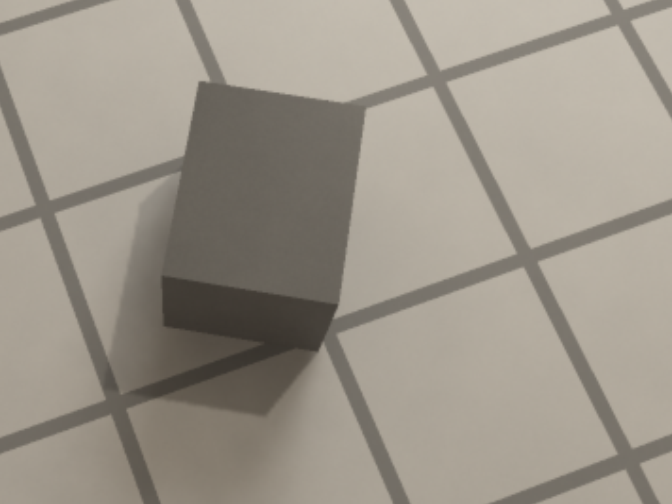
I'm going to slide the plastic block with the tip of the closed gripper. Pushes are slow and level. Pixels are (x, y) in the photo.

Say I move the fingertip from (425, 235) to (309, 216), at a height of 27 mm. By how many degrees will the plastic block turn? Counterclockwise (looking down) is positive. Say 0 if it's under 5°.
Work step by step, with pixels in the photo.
In the photo, it goes mostly left.
The center of mass is at (260, 220). Projected to the push's height, it's at (263, 206).
The push's line passes through the center of mass.
Pushing left, through the center of mass, slides it with almost no turn.
Answer: 0
